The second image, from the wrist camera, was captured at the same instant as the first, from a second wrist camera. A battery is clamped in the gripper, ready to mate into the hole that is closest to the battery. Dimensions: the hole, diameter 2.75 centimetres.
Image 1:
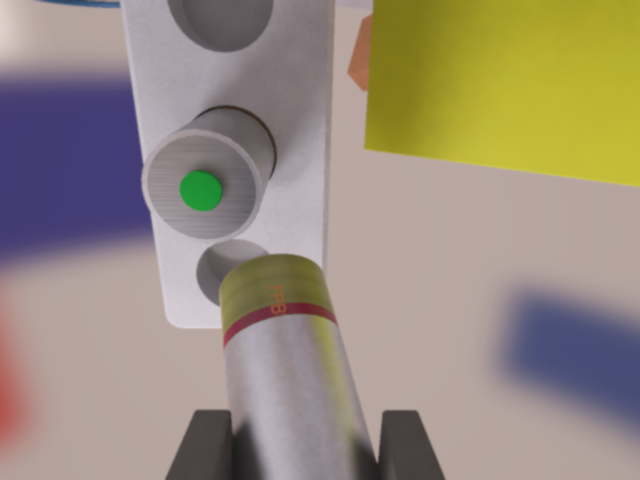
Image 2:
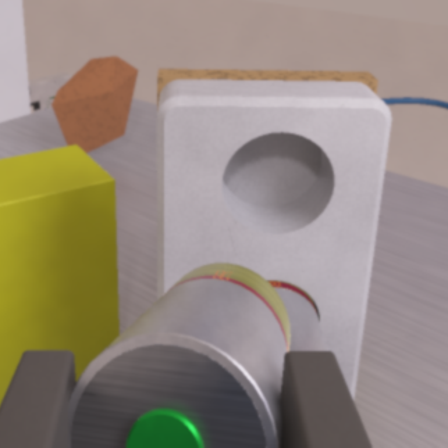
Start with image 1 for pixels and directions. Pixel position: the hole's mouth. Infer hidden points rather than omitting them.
(237,276)
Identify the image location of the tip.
(273,287)
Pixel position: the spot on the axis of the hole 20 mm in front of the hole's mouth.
(227,310)
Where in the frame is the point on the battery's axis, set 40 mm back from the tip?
(303,459)
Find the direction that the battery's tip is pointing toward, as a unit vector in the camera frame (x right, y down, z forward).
[-0.21, -0.72, 0.66]
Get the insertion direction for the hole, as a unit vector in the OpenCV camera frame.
[-0.02, -0.41, 0.91]
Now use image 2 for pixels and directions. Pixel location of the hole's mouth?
(278,184)
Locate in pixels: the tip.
(224,328)
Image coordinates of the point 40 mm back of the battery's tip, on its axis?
(183,412)
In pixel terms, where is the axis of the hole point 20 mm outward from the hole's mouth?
(292,226)
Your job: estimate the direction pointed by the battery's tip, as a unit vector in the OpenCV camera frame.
[0.18, 0.07, 0.98]
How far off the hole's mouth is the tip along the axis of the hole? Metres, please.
0.0334 m
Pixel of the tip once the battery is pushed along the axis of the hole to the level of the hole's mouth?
(215,240)
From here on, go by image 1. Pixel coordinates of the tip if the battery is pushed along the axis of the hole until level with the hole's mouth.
(281,234)
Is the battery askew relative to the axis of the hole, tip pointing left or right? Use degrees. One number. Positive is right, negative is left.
-17.2
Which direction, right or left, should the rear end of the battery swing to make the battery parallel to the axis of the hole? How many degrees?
left, 17.2°
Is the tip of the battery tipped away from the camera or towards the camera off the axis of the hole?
towards
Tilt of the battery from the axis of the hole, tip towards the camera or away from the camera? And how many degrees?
towards, 19.9°
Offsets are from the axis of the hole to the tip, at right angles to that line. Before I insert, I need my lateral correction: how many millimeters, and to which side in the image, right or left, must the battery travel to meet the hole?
10.3 mm, left
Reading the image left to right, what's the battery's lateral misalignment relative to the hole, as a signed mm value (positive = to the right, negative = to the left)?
+10.3 mm
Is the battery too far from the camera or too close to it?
Too close to the camera, by 18.7 mm.
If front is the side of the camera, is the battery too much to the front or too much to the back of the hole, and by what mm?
Too much to the front, 18.7 mm.
